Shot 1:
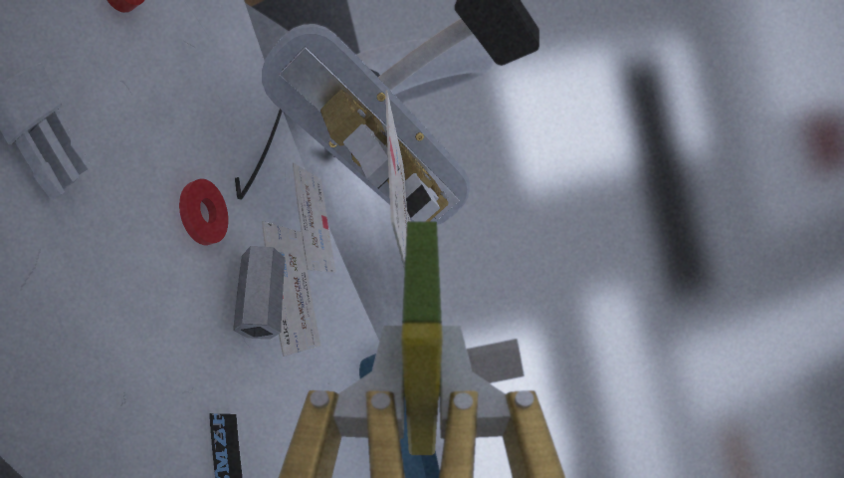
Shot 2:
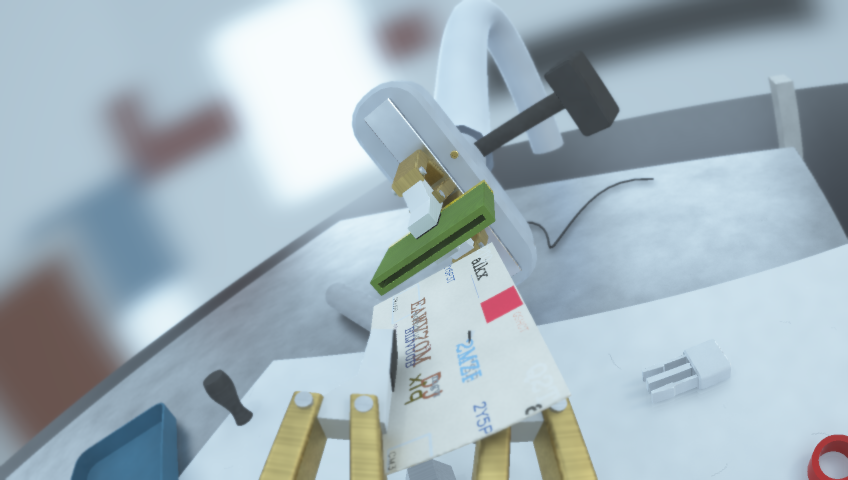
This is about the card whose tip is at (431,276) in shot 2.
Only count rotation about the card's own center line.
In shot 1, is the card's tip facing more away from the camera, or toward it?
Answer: toward

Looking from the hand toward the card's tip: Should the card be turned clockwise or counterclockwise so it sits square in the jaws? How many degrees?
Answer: clockwise, 30.4°

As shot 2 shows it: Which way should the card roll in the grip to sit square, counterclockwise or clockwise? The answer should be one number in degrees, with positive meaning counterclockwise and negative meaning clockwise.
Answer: -30.4
